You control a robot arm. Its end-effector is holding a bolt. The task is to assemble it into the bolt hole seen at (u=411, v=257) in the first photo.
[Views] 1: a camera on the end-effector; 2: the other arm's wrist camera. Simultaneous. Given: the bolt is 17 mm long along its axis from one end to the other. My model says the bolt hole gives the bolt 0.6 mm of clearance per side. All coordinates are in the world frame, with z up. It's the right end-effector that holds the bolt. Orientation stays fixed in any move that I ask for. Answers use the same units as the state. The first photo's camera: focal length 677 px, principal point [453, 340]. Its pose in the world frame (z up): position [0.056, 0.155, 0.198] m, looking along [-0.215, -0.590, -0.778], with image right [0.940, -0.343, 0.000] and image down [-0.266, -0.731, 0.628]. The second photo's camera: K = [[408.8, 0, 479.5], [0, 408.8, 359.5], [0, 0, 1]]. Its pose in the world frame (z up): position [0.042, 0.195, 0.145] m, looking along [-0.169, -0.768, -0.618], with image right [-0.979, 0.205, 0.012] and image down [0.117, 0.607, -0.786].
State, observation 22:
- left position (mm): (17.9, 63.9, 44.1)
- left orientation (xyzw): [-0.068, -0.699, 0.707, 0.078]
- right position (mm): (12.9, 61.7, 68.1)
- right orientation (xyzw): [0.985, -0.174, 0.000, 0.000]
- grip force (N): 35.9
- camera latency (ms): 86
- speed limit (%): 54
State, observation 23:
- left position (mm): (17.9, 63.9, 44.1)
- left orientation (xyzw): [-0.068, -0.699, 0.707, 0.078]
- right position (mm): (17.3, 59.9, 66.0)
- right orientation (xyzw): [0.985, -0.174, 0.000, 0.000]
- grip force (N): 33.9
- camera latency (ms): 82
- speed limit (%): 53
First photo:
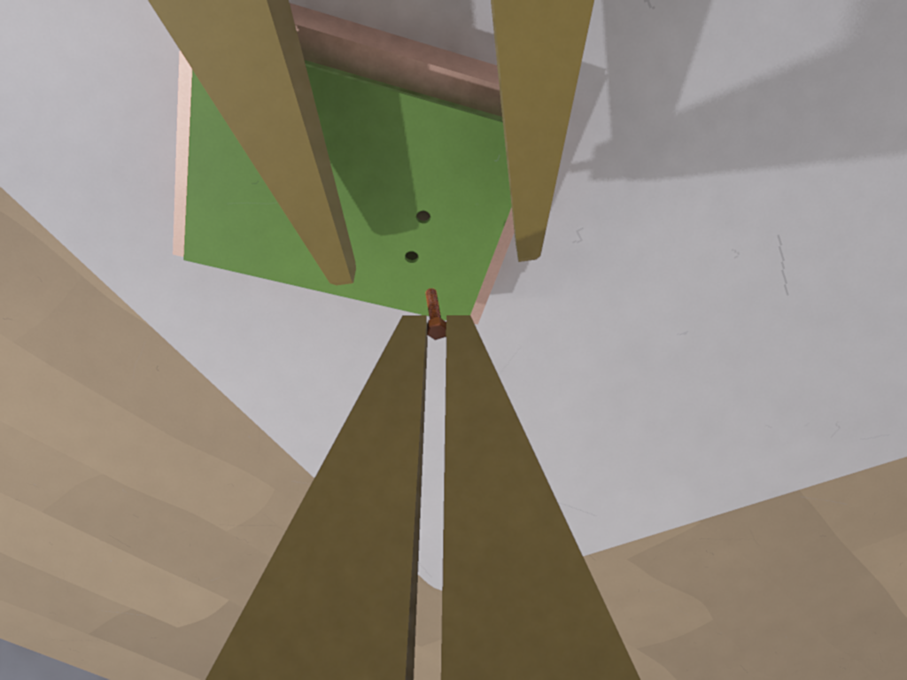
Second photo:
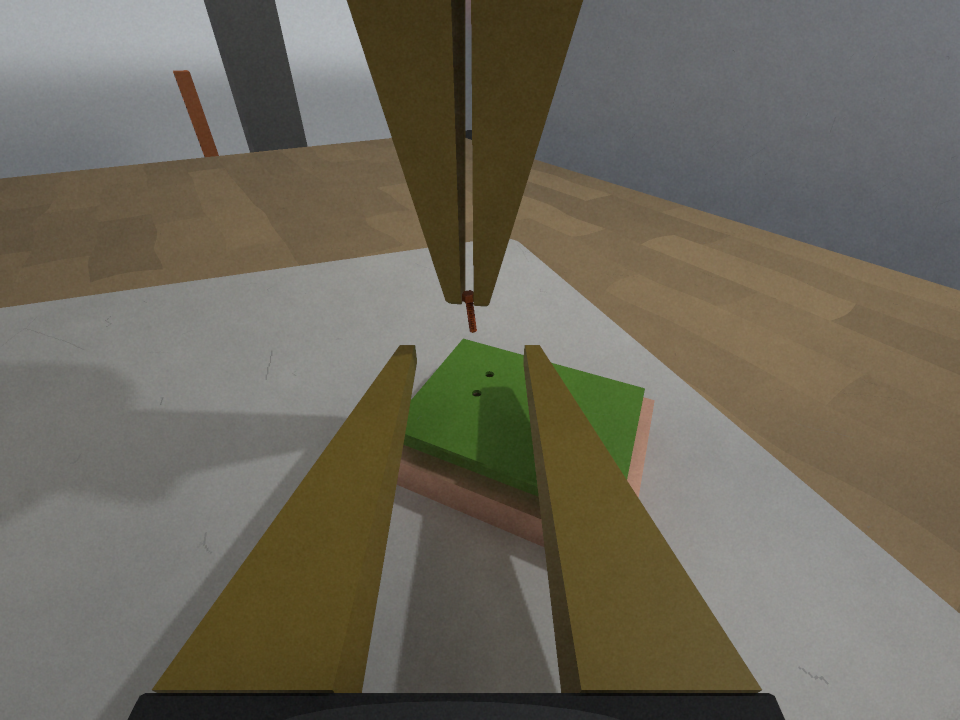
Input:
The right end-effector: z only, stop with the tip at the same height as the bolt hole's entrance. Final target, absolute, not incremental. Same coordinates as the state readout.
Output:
(17.3, 59.9, 39.4)
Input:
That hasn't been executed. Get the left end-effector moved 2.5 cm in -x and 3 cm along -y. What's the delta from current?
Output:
(-25.0, -30.0, 0.0)
